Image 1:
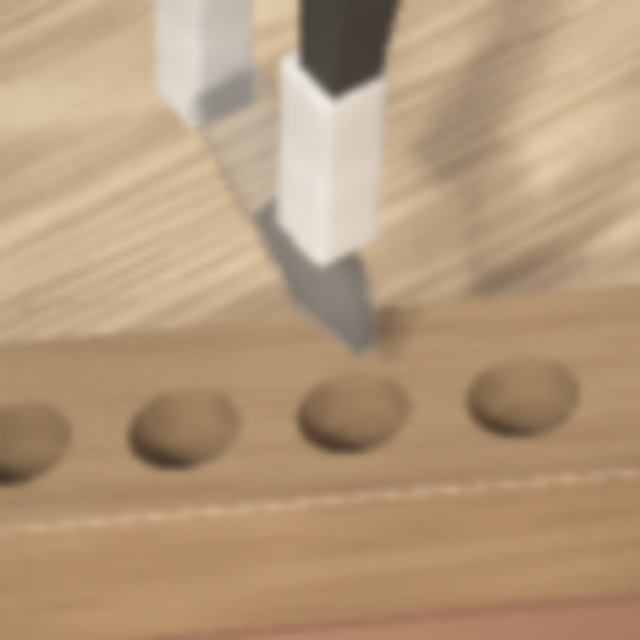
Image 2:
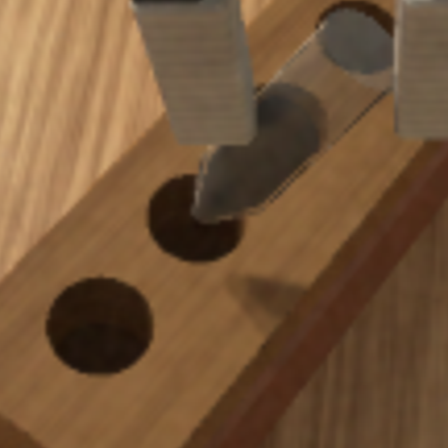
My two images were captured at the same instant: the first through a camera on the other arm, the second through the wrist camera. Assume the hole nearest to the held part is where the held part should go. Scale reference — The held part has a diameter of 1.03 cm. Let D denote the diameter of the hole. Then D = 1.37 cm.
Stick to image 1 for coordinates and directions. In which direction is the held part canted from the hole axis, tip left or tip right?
Right
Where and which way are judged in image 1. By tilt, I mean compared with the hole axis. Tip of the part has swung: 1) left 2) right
2
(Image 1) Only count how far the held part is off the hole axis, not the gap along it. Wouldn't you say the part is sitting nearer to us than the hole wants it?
No
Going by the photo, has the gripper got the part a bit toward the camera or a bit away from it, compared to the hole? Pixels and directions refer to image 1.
A bit away from the camera, 1.7 mm.
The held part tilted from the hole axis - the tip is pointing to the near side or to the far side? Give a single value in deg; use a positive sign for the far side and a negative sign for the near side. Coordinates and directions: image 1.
-18
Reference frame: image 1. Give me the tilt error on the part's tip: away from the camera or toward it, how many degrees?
Toward the camera, 18°
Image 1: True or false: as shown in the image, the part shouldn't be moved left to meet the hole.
False
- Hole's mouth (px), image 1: (353, 412)
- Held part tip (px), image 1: (367, 352)
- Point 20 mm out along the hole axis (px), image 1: (329, 290)
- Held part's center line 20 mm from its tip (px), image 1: (293, 213)
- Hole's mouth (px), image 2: (197, 217)
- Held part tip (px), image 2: (201, 214)
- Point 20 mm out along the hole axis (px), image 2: (210, 144)
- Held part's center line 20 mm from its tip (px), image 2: (281, 133)
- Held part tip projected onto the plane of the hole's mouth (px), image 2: (197, 240)
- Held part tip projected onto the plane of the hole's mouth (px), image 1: (375, 398)
